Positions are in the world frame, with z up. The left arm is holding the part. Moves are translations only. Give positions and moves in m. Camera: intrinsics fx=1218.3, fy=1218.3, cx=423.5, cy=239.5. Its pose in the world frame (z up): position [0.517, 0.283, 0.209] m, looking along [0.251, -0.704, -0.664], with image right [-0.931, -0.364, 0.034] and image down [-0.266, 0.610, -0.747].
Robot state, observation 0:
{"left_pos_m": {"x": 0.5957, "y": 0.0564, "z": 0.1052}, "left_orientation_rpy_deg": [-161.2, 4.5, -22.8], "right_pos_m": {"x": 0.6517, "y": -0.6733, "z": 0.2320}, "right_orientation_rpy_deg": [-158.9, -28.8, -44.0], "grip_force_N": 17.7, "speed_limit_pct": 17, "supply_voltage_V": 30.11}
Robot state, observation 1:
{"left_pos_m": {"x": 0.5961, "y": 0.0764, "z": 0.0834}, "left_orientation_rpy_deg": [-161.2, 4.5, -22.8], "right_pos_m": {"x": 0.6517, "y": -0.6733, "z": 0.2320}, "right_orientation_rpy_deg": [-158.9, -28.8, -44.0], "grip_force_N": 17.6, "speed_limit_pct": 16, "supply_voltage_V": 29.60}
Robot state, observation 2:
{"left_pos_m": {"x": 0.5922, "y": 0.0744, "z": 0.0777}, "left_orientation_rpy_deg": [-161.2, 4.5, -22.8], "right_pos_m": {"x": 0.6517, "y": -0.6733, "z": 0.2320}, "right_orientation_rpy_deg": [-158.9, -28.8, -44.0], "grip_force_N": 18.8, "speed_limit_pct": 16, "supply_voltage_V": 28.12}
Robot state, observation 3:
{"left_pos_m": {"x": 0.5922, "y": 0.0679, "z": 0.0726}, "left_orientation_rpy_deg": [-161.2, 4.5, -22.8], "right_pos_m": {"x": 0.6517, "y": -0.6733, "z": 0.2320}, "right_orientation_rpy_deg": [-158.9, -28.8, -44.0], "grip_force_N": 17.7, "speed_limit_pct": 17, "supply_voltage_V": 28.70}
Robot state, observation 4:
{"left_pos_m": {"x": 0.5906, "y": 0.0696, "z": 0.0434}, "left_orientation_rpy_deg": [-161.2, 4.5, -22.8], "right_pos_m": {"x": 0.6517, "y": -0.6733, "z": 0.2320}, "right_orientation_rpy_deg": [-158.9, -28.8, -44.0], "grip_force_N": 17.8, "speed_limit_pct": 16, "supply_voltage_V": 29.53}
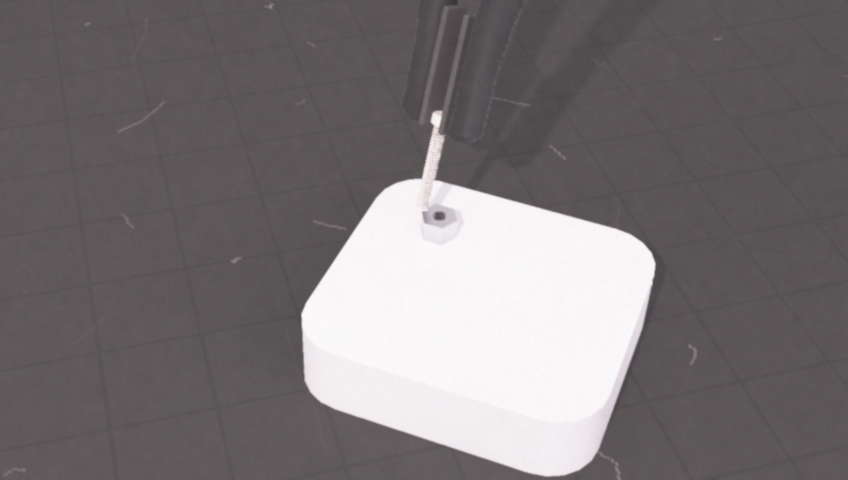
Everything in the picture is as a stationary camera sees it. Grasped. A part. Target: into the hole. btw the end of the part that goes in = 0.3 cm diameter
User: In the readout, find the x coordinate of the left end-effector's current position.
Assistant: 0.5906 m
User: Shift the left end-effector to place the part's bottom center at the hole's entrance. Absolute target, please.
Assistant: {"x": 0.5863, "y": 0.0692, "z": 0.0422}
